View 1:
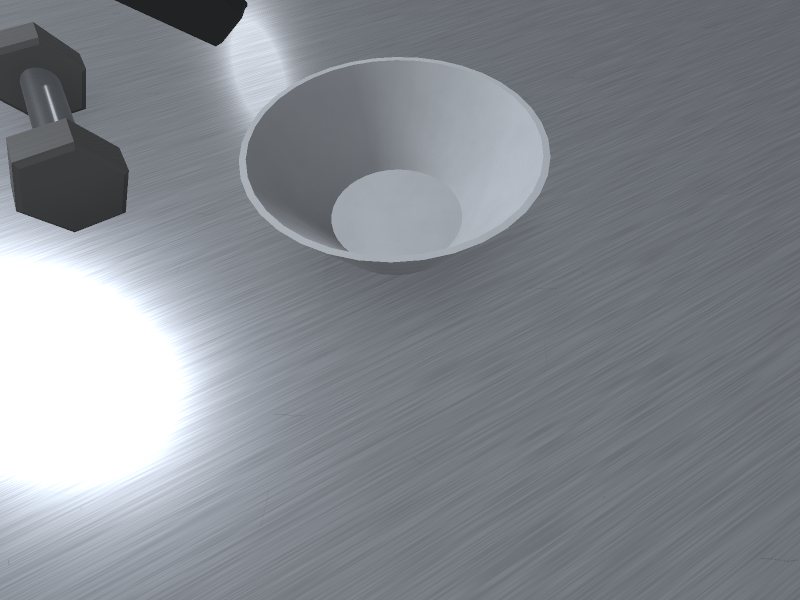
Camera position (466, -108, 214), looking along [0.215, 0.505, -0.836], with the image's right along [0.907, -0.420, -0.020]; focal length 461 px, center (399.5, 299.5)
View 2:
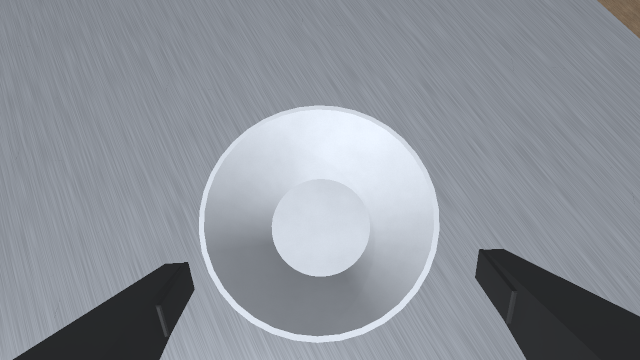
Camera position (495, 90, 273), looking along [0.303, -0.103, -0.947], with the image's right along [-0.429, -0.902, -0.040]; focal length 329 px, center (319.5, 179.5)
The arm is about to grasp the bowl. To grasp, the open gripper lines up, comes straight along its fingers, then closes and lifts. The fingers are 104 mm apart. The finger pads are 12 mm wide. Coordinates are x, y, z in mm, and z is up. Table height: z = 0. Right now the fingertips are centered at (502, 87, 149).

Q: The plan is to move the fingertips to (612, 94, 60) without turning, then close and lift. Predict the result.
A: It slips out as the fingers close.

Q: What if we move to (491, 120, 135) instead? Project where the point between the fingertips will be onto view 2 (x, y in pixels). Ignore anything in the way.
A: (267, 336)

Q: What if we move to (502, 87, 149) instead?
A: (332, 269)
